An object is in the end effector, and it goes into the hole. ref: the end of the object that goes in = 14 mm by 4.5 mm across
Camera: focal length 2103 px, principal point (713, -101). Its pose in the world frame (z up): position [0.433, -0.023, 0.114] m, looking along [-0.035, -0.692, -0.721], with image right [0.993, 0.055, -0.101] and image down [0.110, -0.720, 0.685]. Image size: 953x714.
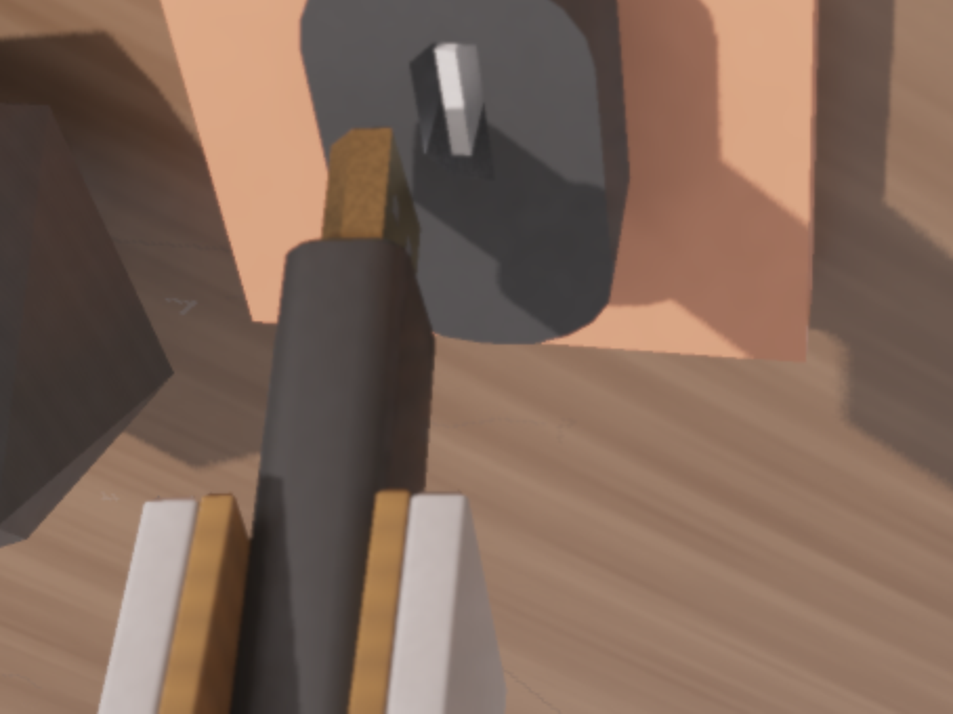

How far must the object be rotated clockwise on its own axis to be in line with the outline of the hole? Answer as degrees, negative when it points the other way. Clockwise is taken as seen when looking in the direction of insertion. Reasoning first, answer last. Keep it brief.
Across its tip, its midline runs from (343, 178) to (407, 176)
Matched to the hole, that would run from (343, 178) to (407, 176)
So it's rolled about 0°
Answer: 0
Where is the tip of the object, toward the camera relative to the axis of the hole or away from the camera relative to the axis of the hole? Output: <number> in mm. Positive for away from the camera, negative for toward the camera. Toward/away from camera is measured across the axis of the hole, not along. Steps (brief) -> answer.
Tip at (375, 177), hole at (451, 112)
Gap along the axis ≈ 4.5 mm
Pushed straight in, it lands at (388, 128)
Its miss has a component of 30.4 px away from the camera
Scale that way ≈ 8.85 px/mm
Offset = 30.4 / 8.85 = 3.4 mm
Answer: 3.4
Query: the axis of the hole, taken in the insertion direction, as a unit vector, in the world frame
[0.00, 0.00, -1.00]
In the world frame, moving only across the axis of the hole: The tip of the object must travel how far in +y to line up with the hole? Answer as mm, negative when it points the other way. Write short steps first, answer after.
Move right ≈ 4.0 mm, along [0.98, -0.21, 0.00]
Move away from the camera ≈ -3.4 mm, along [-0.21, -0.98, 0.00]
y: 4.0 × -0.21 + -3.4 × -0.98 = 2.5 mm
Answer: 2.5
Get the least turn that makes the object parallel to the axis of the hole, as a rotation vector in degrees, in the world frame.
[-9, -7, 0]
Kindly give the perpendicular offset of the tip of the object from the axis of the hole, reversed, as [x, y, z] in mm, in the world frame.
[4.6, 2.5, 0.0]
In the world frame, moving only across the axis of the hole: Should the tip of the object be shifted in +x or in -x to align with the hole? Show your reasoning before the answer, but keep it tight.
Move right ≈ 4.0 mm, along [0.98, -0.21, 0.00]
Move away from the camera ≈ -3.4 mm, along [-0.21, -0.98, 0.00]
x: 4.0 × 0.98 + -3.4 × -0.21 = 4.6 mm
Answer: +x
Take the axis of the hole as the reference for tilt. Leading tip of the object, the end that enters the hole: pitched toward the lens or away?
Toward the lens
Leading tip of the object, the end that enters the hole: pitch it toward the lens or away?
Away
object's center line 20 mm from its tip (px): (349, 449)
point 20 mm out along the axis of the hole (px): (391, 349)
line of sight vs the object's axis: 61°
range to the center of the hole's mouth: 15.1 cm
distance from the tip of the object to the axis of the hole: 5.3 mm
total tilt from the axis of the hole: 11°
